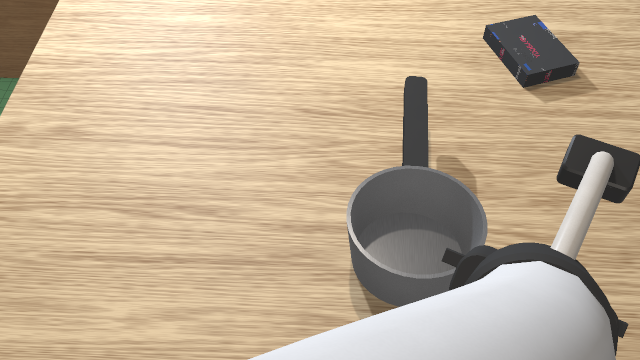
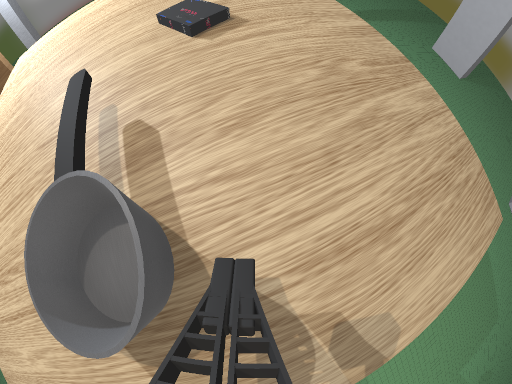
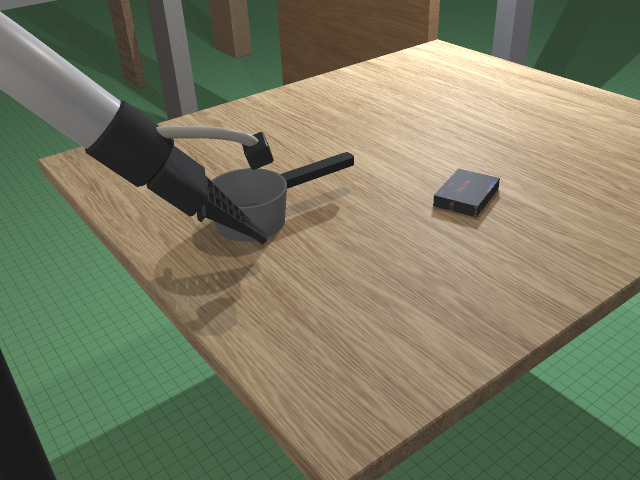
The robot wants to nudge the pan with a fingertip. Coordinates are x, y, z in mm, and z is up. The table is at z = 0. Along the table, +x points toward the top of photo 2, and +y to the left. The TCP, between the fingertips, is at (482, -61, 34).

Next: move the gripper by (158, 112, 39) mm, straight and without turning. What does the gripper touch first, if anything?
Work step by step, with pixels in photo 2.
Path of the gripper's tip: (235, 263) to (108, 43)
Height above the table: 34 mm to 73 mm
Nothing is in the way.
Answer: Nothing

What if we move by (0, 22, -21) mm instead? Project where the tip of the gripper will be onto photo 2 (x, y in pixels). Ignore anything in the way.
(204, 261)

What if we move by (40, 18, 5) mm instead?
(203, 190)

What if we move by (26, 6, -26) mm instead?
(230, 224)

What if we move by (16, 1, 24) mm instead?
(228, 230)

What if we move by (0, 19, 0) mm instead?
(202, 262)

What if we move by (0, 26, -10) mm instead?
(194, 261)

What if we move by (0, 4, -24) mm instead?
(232, 262)
